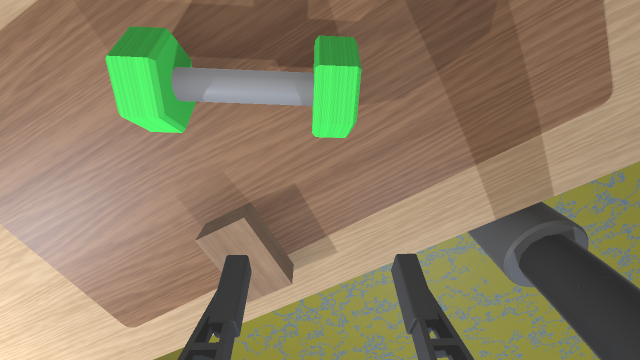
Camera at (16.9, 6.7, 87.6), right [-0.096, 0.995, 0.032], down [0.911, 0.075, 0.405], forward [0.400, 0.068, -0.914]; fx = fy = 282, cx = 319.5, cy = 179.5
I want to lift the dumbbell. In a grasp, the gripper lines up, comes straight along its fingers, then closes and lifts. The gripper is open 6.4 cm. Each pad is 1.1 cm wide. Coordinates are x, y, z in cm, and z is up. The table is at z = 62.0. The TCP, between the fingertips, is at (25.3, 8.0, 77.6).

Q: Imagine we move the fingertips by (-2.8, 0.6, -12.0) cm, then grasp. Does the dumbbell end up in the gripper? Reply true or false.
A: false

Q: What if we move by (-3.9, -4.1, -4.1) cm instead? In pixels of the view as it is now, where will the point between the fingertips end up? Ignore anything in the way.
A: (247, 144)

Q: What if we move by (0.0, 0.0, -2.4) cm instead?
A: (320, 232)

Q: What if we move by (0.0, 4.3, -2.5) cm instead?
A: (398, 237)

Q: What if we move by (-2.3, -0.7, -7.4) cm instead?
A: (310, 158)

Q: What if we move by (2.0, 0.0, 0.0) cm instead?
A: (318, 296)

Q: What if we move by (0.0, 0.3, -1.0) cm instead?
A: (327, 248)

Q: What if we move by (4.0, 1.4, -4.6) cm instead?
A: (335, 264)

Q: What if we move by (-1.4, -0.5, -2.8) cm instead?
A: (313, 203)
